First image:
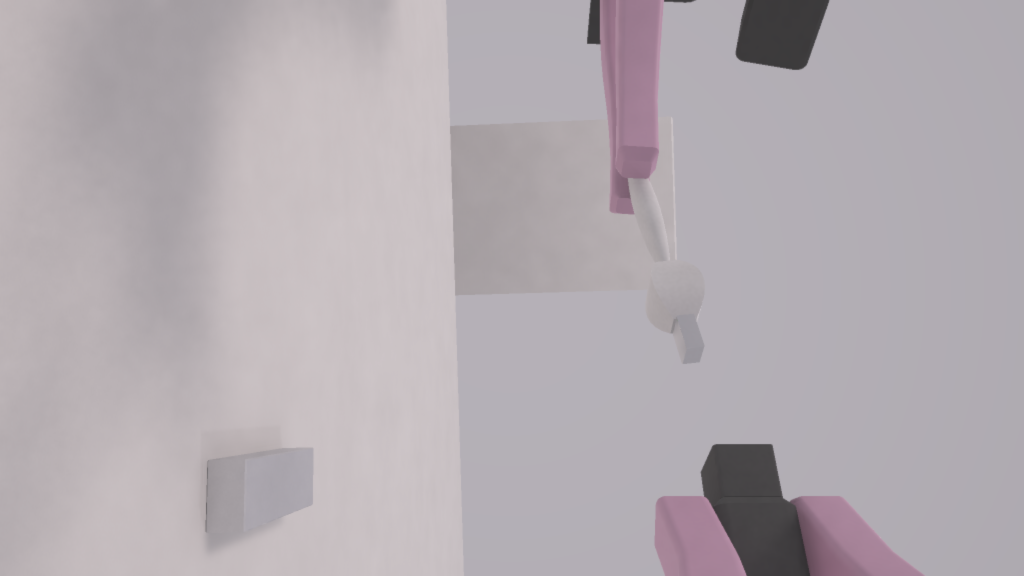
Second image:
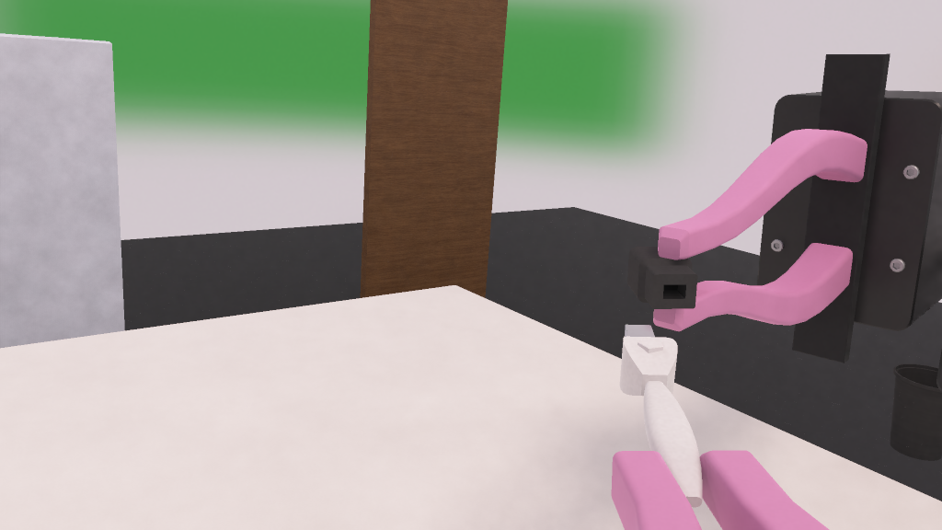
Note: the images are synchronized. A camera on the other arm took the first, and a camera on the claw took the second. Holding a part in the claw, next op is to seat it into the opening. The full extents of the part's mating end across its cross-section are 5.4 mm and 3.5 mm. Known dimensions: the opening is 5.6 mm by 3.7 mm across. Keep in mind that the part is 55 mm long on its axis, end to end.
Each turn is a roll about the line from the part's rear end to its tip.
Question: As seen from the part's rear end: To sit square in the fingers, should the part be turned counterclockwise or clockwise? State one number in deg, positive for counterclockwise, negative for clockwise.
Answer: 0
